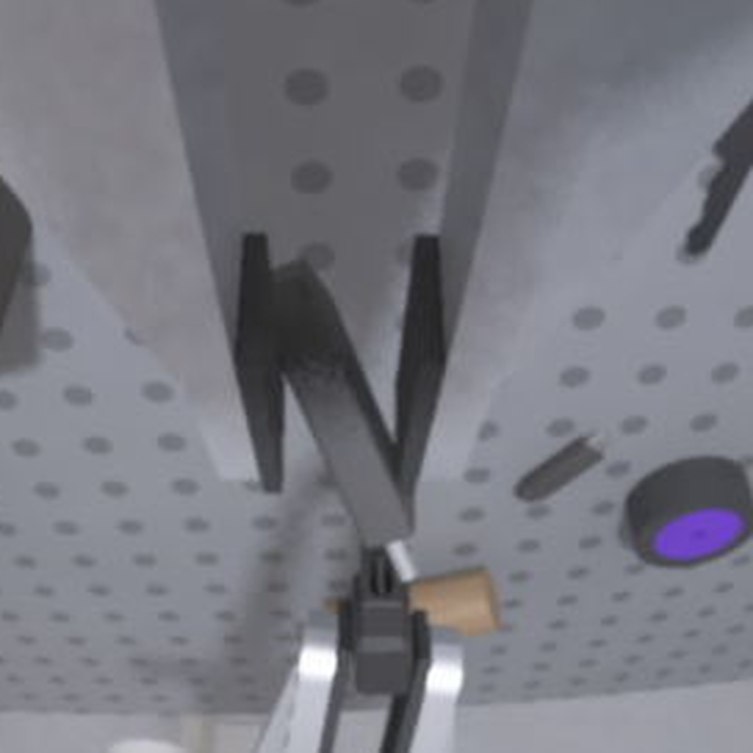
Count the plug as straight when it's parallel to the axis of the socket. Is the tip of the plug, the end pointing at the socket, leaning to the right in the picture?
Yes

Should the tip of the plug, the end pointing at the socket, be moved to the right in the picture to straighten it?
No

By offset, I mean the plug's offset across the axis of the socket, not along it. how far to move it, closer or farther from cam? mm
farther, 1.4 mm

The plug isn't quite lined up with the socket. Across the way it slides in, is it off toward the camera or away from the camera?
toward

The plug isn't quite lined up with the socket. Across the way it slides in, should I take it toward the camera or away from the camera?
away

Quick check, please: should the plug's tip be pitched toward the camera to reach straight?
No

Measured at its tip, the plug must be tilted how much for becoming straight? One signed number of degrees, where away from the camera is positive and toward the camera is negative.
+18°

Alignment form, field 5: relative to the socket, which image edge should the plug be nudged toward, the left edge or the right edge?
Left edge

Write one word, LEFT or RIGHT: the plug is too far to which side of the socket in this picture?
RIGHT
